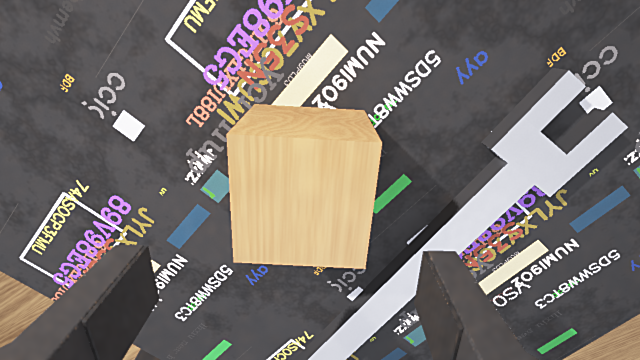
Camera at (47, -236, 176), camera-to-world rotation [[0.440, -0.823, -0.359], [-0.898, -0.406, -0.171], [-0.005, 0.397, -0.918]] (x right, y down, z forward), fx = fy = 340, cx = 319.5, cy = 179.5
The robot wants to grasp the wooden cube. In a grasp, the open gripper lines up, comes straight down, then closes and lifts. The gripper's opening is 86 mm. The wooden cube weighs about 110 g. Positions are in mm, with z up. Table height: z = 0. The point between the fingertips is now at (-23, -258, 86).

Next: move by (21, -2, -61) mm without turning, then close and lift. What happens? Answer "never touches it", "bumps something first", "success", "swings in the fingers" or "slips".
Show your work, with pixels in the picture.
Open fingertips: (229, 158) and (412, 162)
Their height above the table: 25 mm
Way in: clear.
The fingers overlap it by 31 mm from their tips.
Width at the pads: 56 mm
Once gripped, the pads press on it head-on.
Weight: about 110 g
Center of mass: (305, 179), 8 mm horizontally from the middle of where it's gripped
The pads can hold that.
Answer: success

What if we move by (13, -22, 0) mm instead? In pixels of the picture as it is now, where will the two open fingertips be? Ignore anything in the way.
(233, 268) and (498, 273)

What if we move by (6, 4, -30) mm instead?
(183, 210) and (397, 214)

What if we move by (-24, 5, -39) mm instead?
(169, 252) and (358, 255)

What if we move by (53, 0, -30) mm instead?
(233, 107) and (478, 112)

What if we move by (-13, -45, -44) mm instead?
(280, 267) and (459, 270)

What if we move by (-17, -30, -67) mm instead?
(257, 235) and (416, 238)

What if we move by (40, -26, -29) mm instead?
(285, 169) and (514, 173)
